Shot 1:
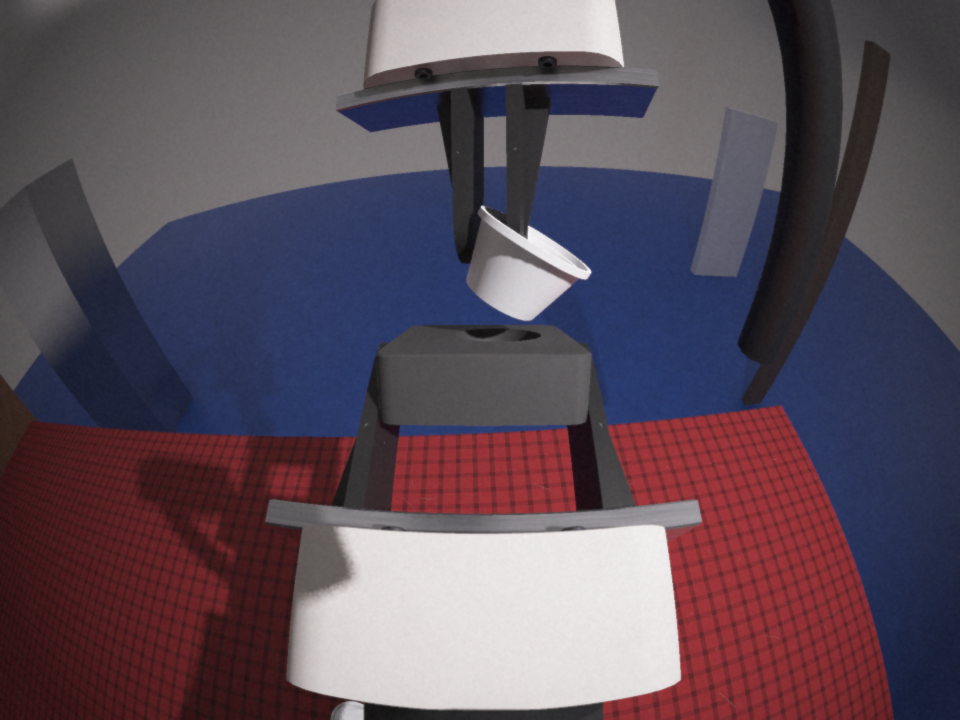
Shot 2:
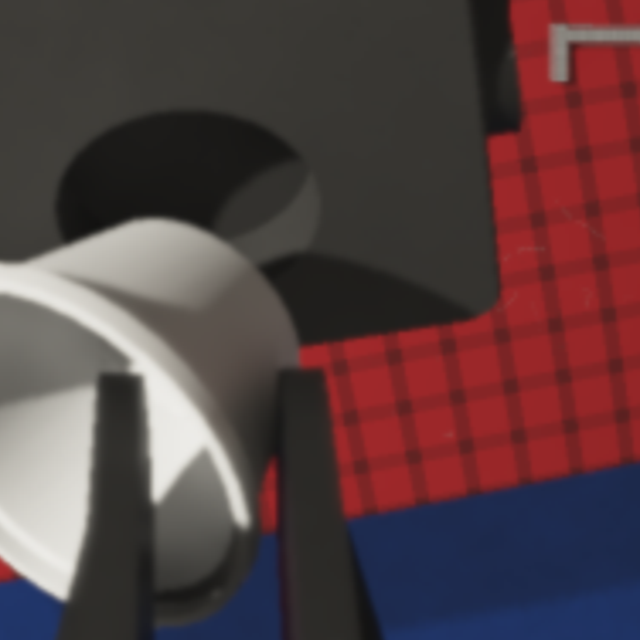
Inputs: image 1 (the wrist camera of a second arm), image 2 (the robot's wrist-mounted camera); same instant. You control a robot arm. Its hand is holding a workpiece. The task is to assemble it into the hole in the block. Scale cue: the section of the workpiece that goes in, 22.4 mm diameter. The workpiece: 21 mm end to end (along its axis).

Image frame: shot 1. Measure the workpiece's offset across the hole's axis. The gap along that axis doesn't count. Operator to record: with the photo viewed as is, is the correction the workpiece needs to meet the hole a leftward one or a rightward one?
Leftward
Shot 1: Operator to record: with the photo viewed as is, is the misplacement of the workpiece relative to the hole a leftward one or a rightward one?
Rightward
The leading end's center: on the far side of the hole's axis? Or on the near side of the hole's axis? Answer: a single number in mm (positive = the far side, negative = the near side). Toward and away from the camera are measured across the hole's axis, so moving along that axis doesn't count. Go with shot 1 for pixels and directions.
+4.9
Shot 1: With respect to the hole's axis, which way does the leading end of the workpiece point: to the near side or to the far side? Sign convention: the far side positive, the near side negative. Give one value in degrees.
+15
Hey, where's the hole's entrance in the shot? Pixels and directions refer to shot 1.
[497, 334]
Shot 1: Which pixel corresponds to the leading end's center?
[500, 297]
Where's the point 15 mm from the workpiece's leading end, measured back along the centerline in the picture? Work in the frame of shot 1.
[527, 254]
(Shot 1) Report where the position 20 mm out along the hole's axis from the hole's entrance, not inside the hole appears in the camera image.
[497, 262]
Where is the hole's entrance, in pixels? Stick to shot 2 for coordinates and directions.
[187, 212]
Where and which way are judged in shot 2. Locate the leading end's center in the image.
[190, 328]
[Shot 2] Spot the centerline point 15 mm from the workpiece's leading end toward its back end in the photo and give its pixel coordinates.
[96, 425]
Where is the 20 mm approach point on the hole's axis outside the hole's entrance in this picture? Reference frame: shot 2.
[189, 377]
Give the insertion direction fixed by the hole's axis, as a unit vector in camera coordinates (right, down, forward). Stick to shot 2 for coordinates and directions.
[-0.02, -0.79, 0.61]
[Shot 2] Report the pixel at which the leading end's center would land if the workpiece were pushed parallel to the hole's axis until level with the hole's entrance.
[189, 250]
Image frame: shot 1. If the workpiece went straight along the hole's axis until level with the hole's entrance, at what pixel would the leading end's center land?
[500, 331]
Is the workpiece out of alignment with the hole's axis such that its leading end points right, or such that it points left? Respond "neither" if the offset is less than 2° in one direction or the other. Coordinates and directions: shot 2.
right
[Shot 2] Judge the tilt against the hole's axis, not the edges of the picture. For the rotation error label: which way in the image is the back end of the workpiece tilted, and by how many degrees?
Left, 32°
